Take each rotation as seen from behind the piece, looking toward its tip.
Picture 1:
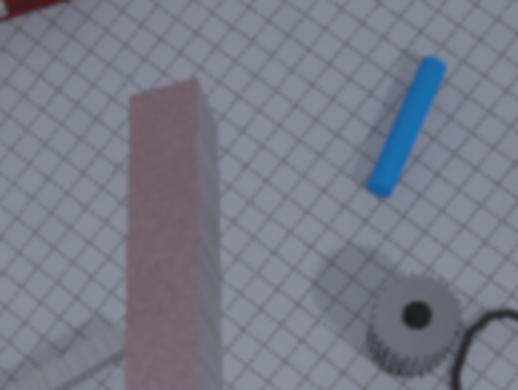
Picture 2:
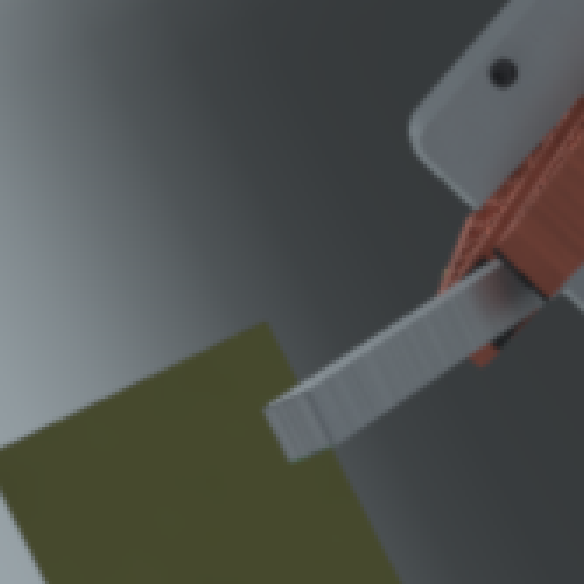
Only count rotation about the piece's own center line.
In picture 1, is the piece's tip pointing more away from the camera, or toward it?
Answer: away

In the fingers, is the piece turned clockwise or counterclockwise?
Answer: counterclockwise
